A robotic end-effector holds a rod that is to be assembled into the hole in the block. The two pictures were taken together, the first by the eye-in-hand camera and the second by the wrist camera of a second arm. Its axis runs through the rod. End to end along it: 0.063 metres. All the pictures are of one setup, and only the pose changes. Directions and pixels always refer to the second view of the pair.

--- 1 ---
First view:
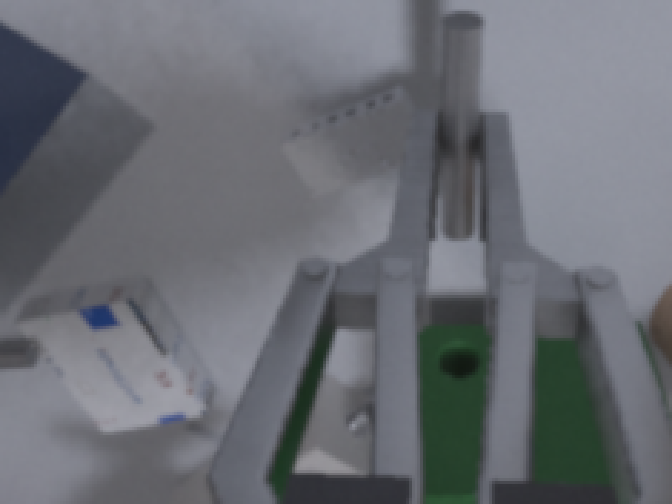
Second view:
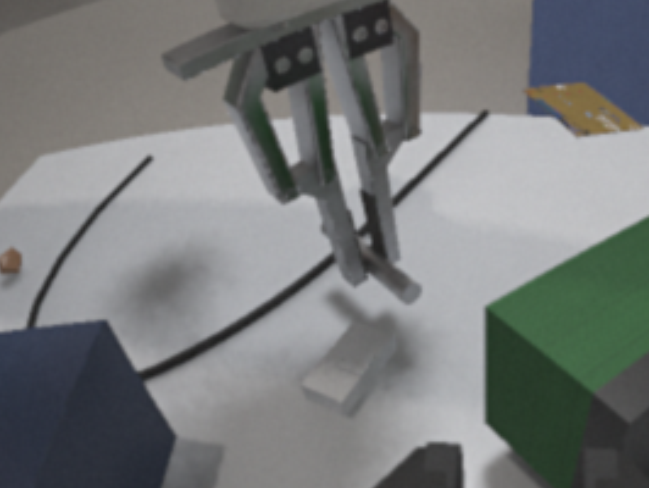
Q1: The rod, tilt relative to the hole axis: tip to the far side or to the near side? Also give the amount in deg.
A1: 0°
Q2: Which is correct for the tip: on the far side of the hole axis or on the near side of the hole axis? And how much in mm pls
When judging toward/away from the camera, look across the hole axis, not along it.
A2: near side, 1.9 mm

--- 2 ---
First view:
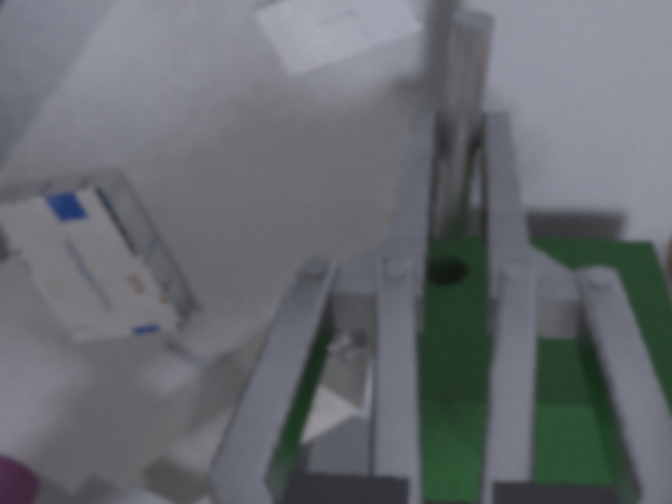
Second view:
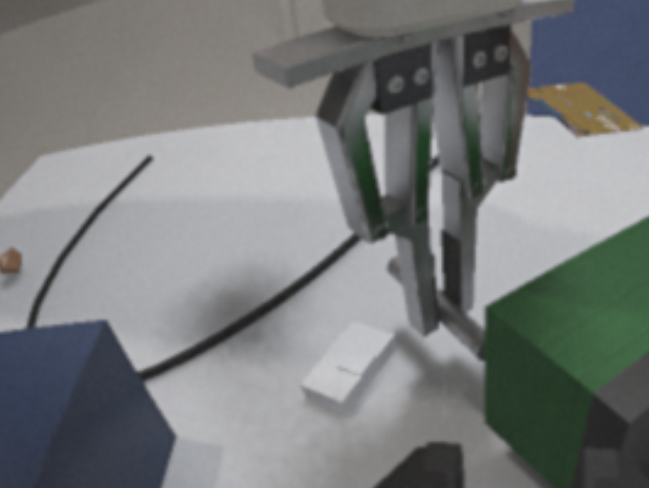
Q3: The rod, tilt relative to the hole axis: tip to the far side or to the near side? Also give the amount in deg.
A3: near side, 4°
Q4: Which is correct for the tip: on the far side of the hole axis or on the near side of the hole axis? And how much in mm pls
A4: near side, 0.5 mm
